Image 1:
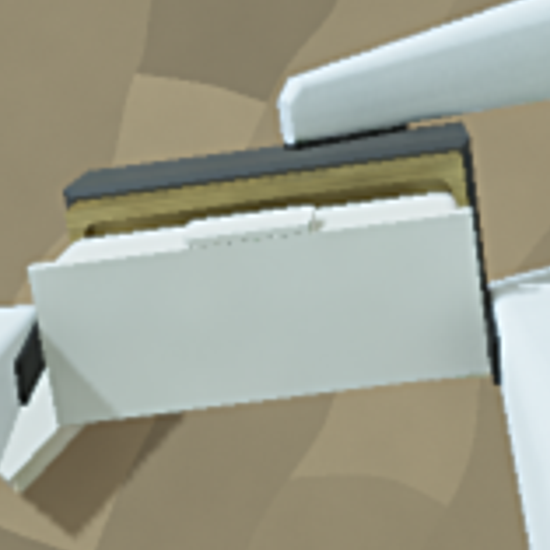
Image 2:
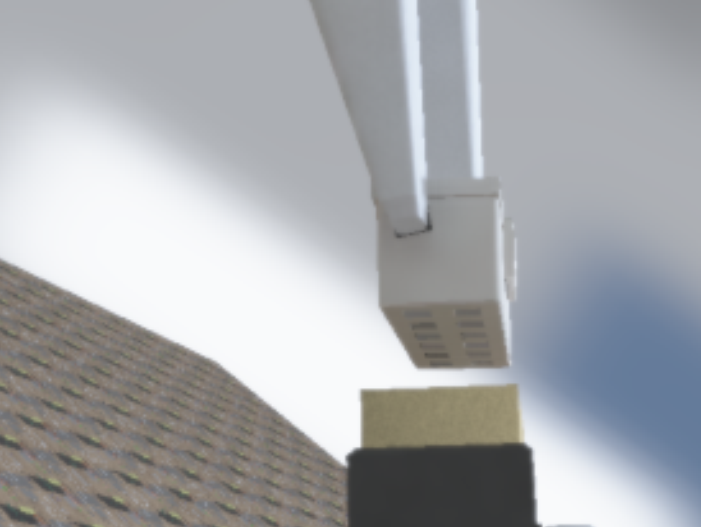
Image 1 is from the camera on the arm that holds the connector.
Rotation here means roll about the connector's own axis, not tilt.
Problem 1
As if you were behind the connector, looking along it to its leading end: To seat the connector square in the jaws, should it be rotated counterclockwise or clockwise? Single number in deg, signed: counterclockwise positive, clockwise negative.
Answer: -5

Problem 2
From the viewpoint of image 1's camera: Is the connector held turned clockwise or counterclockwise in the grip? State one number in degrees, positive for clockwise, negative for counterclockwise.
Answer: -5
